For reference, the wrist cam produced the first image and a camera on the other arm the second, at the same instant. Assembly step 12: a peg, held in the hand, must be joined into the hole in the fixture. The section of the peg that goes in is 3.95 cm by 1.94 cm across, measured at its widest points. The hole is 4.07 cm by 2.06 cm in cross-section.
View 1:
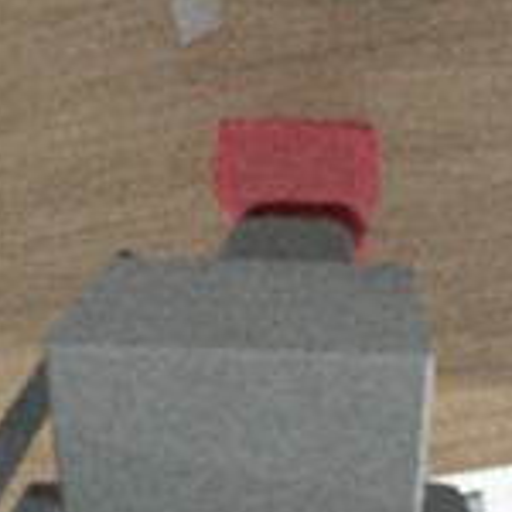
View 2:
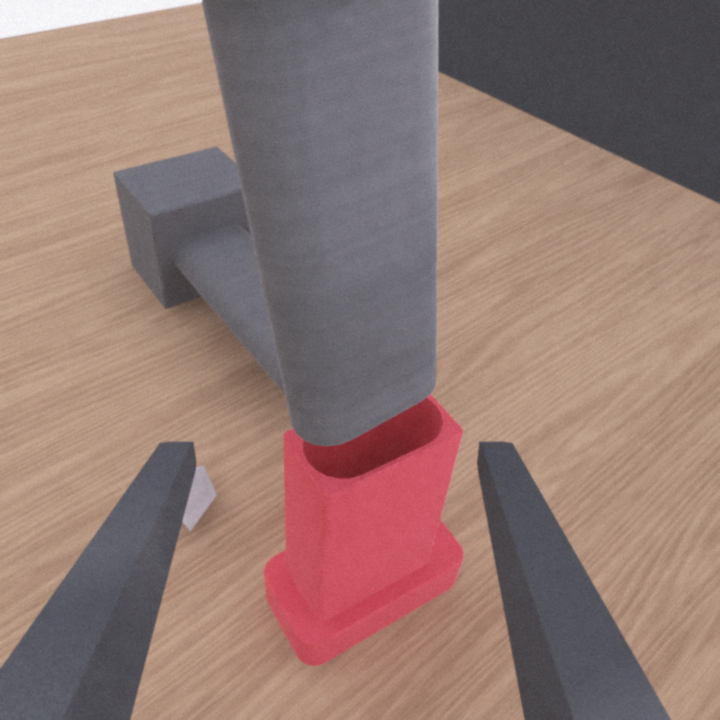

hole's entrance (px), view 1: (300, 231)
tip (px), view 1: (289, 250)
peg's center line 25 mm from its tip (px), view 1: (284, 275)
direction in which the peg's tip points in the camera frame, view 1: [0.07, -0.41, 0.91]
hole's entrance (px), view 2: (374, 431)
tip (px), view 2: (364, 396)
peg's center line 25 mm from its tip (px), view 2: (357, 318)
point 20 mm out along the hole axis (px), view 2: (381, 379)
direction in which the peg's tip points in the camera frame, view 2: [0.07, 0.73, 0.68]
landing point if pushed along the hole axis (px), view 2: (360, 438)
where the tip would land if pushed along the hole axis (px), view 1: (286, 231)

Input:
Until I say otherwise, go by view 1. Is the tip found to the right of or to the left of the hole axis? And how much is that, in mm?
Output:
4 mm left

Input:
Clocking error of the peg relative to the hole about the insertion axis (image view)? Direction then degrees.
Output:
CCW 2 deg

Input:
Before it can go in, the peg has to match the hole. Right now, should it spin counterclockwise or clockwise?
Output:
clockwise

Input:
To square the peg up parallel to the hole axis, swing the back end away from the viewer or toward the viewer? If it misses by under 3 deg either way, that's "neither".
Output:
away

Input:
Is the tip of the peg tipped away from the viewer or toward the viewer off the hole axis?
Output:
away

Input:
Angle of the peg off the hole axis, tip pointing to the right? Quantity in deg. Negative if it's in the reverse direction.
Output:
+5

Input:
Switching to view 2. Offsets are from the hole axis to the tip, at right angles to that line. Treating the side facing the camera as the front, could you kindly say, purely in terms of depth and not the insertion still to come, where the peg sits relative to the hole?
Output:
In front of it

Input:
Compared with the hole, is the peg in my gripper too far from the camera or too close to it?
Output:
It's too close to the camera.
